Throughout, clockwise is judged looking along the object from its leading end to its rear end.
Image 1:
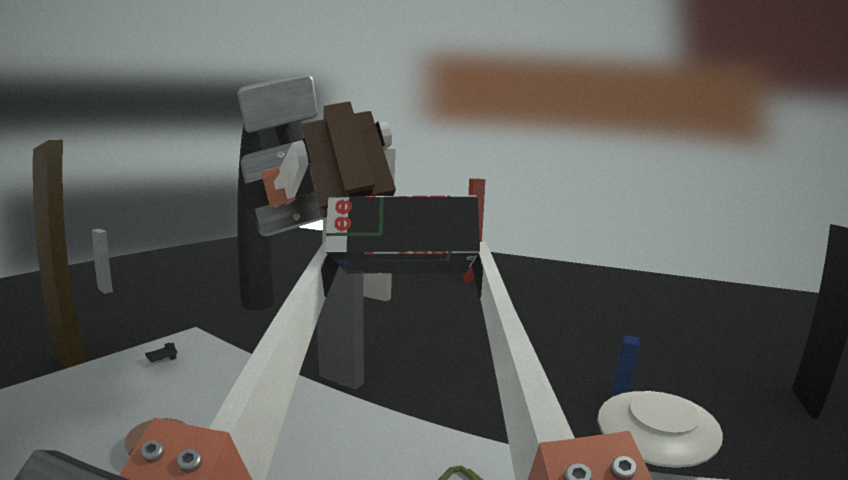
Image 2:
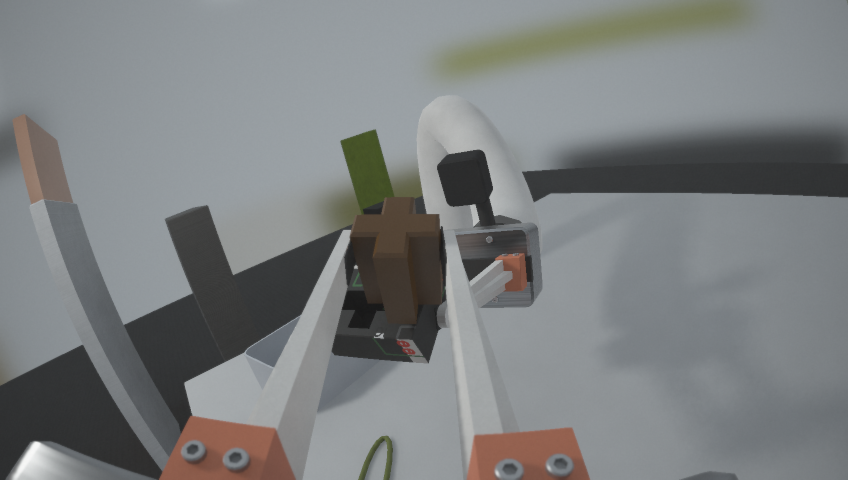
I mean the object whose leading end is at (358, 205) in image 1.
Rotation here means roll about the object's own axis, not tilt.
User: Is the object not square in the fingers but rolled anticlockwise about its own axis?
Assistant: Yes
